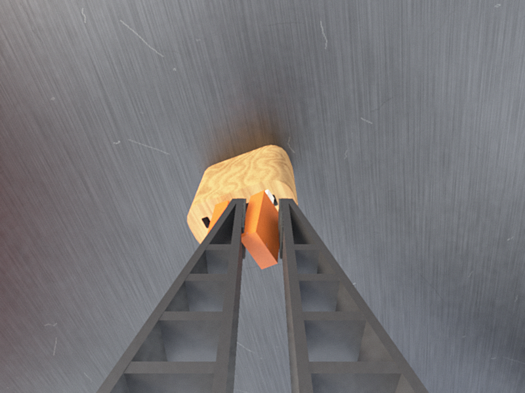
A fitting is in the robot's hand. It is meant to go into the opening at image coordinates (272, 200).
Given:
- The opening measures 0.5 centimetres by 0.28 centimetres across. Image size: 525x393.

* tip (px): (268, 194)
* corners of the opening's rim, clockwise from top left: (266, 196), (273, 194), (278, 205), (271, 207)
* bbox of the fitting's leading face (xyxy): [263, 189, 274, 200]
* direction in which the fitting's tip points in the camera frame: [0.10, -0.50, 0.86]
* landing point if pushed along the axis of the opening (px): (268, 191)
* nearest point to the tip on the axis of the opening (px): (272, 204)

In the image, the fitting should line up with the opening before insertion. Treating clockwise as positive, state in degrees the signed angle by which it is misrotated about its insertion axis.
-9°

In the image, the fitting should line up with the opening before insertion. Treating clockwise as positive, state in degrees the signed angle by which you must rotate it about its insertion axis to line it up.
+9°

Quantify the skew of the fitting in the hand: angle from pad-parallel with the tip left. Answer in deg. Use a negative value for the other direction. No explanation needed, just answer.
-6

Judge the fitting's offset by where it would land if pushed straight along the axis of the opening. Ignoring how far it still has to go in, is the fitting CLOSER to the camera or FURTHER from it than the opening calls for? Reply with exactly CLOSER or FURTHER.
CLOSER

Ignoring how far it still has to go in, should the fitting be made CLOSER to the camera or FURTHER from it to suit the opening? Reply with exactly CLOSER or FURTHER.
FURTHER

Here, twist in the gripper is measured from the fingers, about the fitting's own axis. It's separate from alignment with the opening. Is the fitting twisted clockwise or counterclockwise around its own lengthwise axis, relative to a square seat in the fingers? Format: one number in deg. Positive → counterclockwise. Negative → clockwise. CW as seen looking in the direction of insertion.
30

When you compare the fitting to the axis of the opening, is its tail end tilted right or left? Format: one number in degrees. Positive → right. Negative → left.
-5

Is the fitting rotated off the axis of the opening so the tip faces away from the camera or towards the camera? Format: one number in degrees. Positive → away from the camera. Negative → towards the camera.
-2

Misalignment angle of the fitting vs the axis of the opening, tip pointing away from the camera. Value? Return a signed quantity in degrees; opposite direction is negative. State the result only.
-2
